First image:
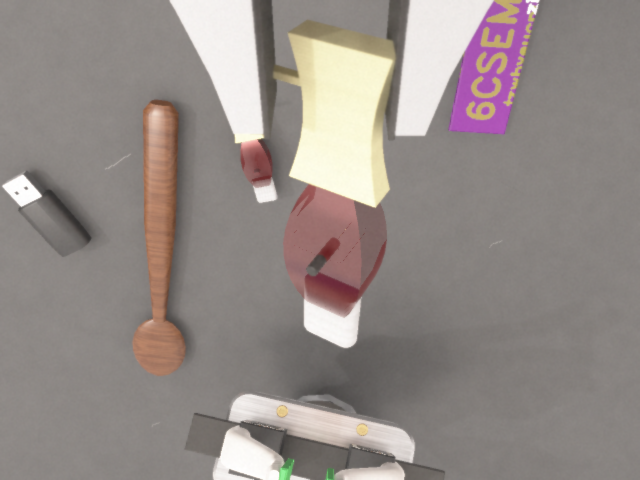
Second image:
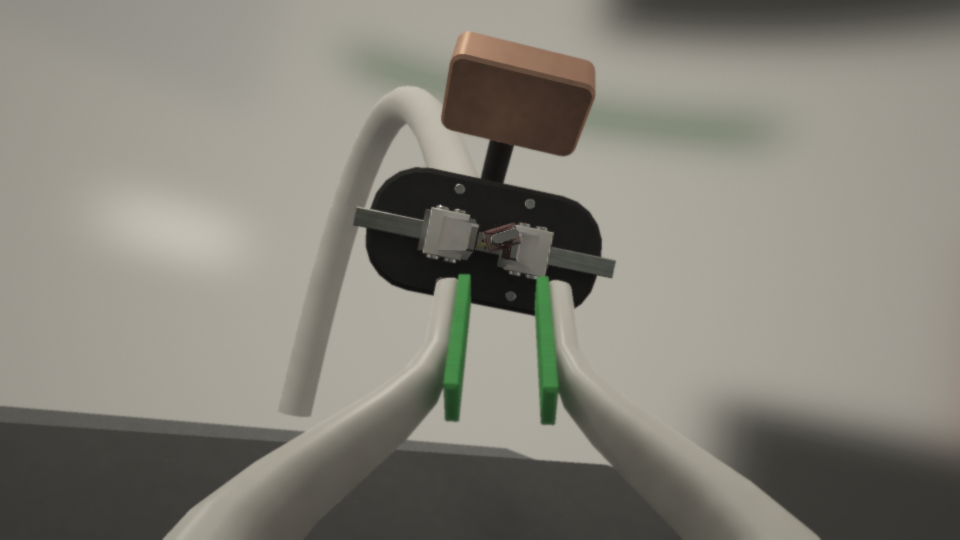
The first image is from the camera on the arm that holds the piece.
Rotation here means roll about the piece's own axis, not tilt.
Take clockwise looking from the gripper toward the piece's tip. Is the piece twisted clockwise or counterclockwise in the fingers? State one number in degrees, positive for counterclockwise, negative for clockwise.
-28.6
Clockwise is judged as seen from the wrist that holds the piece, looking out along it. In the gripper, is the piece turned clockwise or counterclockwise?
Clockwise
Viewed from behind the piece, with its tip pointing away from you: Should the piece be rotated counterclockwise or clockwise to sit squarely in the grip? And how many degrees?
Counterclockwise, 28.6°
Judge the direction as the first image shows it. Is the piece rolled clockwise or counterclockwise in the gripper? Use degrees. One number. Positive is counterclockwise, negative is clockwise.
-28.6
